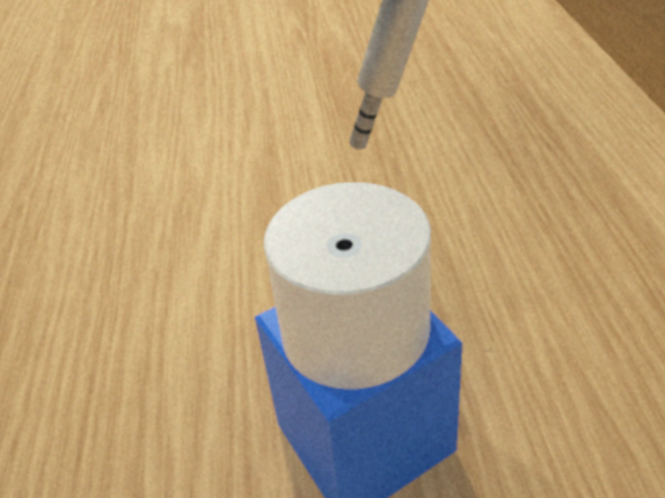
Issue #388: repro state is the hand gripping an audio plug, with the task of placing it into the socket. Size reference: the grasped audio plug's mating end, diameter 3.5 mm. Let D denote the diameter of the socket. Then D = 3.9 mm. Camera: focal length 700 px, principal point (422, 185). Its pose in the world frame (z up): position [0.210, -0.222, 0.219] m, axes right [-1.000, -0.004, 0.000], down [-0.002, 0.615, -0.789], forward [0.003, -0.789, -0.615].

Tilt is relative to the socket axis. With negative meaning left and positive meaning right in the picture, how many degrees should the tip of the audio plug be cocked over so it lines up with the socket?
18°
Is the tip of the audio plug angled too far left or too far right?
Too far left
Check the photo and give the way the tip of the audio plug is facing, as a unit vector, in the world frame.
[0.31, 0.00, -0.95]
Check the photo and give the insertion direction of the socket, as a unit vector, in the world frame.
[0.00, 0.00, -1.00]
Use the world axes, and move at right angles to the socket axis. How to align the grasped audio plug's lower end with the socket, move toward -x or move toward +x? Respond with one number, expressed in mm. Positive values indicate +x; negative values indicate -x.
4.2
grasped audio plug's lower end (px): (357, 145)
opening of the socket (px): (344, 245)
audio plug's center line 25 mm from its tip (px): (394, 33)
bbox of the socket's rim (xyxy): [335, 239, 353, 251]
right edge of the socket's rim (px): (353, 244)
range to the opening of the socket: 15.3 cm
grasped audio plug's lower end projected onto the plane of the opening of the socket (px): (363, 243)
